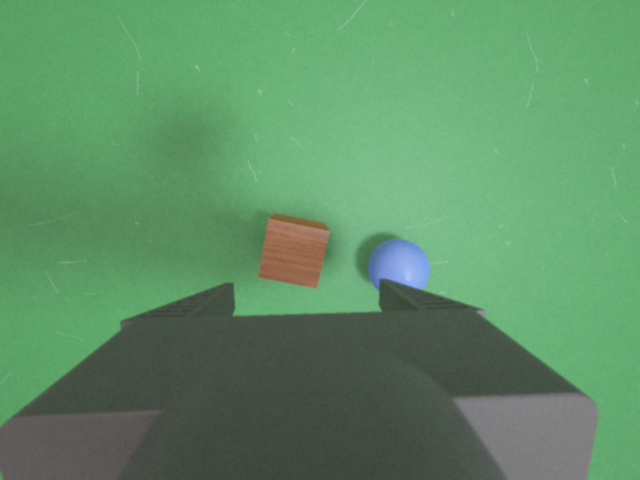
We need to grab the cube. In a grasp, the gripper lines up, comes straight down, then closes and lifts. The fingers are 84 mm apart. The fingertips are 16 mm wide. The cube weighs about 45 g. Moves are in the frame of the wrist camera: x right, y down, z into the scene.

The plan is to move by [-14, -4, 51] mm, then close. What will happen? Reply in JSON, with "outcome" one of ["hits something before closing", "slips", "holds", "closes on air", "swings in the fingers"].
{"outcome": "holds"}

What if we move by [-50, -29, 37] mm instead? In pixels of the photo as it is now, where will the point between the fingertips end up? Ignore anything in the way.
[239, 243]

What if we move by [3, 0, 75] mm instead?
[314, 277]

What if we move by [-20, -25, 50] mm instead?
[283, 248]

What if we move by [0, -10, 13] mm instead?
[307, 273]

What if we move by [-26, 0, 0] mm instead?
[263, 293]

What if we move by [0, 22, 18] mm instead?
[308, 322]
